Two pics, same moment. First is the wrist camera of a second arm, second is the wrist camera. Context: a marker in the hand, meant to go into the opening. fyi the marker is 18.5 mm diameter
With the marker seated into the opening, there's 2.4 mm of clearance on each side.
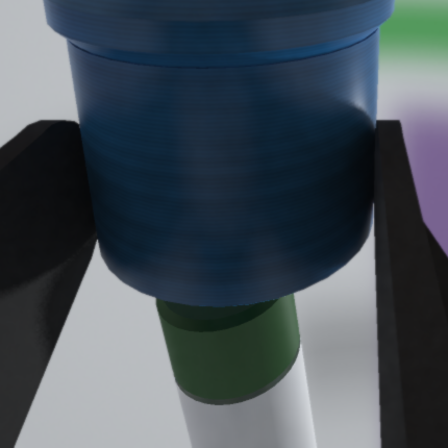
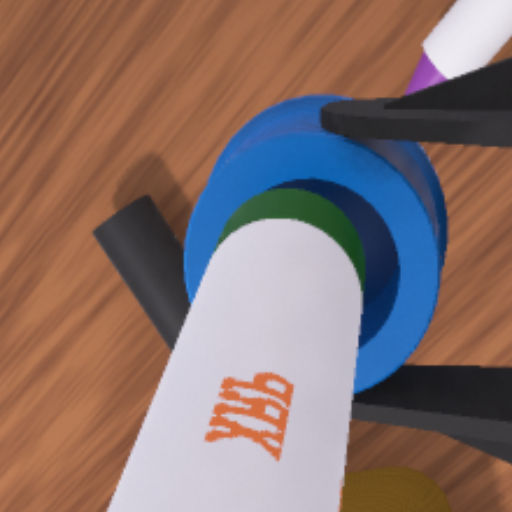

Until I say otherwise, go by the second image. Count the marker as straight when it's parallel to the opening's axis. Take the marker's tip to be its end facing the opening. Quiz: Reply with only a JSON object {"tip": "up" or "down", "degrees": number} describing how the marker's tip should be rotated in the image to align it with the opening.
{"tip": "down", "degrees": 5.9}
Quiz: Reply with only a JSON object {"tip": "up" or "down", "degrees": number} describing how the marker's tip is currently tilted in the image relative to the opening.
{"tip": "up", "degrees": 5.9}
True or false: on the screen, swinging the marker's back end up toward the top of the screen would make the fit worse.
False
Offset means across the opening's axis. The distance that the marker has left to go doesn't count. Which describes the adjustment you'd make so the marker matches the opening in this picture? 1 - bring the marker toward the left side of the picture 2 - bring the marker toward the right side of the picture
2
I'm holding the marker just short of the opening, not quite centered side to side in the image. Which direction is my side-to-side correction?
Rightward.
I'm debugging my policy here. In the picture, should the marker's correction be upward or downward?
Downward
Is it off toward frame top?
Yes
